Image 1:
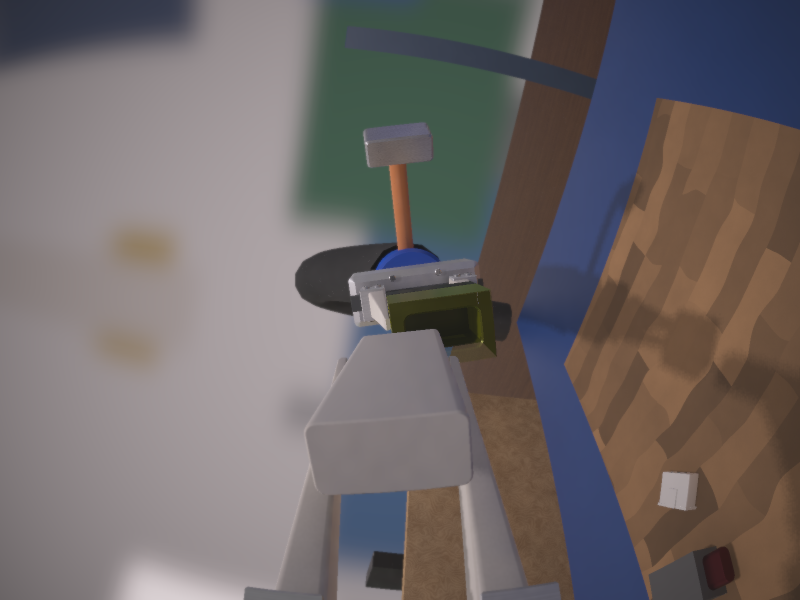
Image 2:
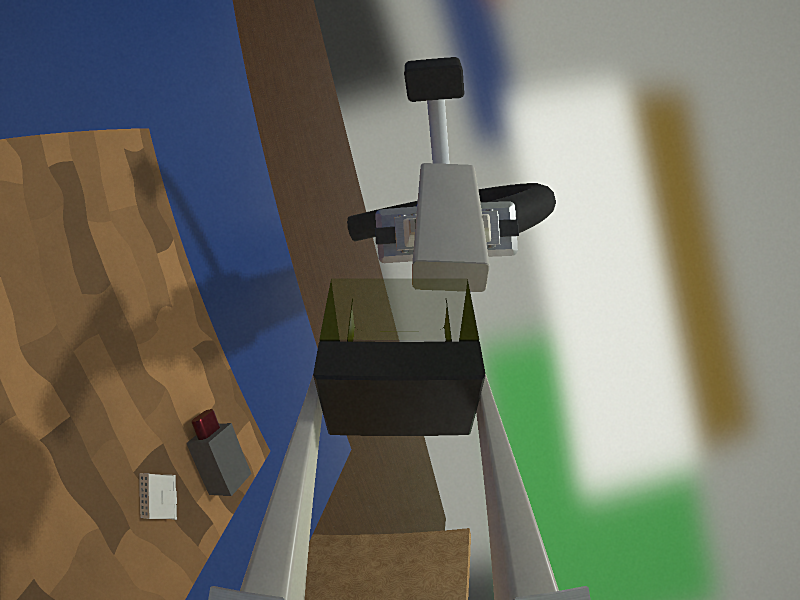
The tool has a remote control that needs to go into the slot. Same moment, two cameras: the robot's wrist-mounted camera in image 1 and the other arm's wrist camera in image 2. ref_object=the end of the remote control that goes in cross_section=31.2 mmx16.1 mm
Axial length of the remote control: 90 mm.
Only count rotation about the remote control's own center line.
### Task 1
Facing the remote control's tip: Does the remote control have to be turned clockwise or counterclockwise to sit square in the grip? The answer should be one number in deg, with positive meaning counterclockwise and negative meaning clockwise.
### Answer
+5.5
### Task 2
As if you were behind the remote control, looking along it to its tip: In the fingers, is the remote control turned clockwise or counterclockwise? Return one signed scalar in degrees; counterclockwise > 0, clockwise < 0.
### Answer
+5.5
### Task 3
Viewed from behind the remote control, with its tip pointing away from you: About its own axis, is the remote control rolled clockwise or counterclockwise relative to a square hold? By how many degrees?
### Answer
counterclockwise, 5.5°
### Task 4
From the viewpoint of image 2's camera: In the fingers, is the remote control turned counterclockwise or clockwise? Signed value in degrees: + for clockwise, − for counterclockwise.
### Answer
+5.5
